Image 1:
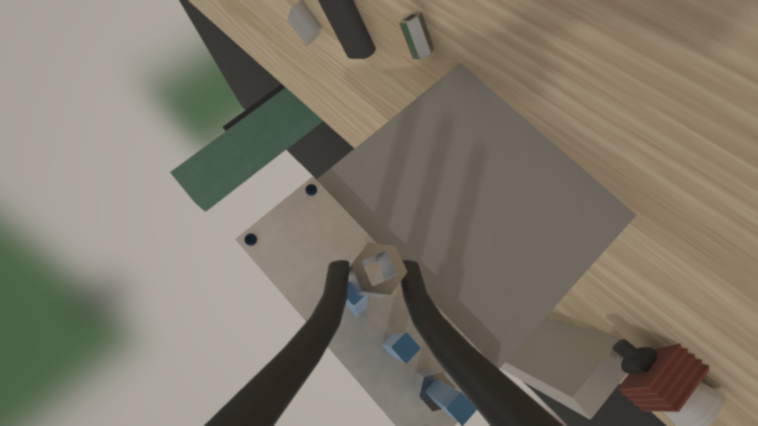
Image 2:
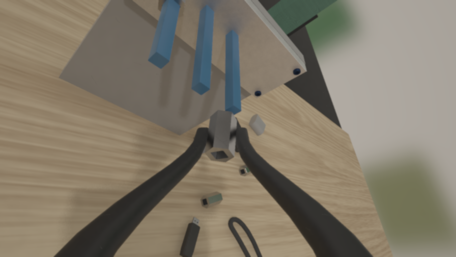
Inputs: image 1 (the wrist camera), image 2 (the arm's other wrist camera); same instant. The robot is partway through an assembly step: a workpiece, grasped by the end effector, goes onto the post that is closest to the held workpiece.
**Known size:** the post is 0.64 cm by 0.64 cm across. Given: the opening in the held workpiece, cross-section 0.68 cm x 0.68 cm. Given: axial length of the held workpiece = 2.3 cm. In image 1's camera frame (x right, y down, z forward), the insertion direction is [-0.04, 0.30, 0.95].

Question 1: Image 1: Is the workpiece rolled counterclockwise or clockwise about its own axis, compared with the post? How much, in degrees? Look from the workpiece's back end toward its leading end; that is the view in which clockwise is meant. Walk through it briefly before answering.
Across its leading end, its midline runs from (362, 255) to (379, 296)
Matched to the post, that would run from (356, 259) to (385, 292)
So it's rolled about 20° clockwise
Answer: Clockwise, 20°

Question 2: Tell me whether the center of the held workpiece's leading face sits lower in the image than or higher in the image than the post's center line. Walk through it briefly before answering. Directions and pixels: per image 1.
Leading end at (370, 275), post at (354, 290)
Gap along the axis ≈ 1.5 mm
Pushed straight on, it lands at (370, 276)
Its miss has a component of 14.6 px up in the image
Scale that way ≈ 3.3 px/mm
Offset = 14.6 / 3.3 = 4.4 mm
Answer: Higher

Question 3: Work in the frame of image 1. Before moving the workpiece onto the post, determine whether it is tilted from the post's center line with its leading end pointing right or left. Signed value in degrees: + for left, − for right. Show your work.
Leading end at (370, 275)
20 mm back along its center line: (378, 269)
If it were straight, that would be at (372, 263)
The difference has a component of 5.9 px right
At about 3.92 px/mm, that's 5.9 / 3.92 = 1.5 mm
Its back end leans asin(1.5 / 20) = 4° that way, so its leading end points left
Answer: 4

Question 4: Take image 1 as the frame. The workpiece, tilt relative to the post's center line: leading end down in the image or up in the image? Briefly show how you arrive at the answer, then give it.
Leading end at (370, 275)
20 mm back along its center line: (378, 269)
If it were straight, that would be at (372, 263)
The difference has a component of 5.7 px down in the image
At about 3.89 px/mm, that's 5.7 / 3.89 = 1.5 mm
Its back end leans asin(1.5 / 20) = 4° that way, so its leading end points up in the image
Answer: Up

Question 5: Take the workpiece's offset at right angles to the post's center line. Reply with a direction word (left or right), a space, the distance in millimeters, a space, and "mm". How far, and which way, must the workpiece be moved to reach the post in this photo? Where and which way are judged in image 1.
left 4.9 mm

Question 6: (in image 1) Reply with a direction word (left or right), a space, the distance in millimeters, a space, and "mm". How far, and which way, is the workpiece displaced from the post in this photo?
right 4.9 mm
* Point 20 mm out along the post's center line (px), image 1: (352, 281)
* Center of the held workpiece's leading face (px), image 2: (223, 118)
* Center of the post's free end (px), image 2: (233, 110)
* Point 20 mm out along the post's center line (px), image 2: (233, 144)
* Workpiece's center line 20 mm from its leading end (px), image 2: (220, 150)
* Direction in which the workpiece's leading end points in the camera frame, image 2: [0.07, -0.79, 0.60]
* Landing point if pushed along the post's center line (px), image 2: (223, 115)

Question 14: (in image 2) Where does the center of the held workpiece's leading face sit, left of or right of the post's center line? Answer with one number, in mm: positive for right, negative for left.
-4.9

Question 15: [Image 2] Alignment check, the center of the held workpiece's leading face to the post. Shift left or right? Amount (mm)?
Right, 4.9 mm

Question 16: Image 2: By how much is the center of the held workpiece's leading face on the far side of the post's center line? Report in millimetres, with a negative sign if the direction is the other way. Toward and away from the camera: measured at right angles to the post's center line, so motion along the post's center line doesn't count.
4.4
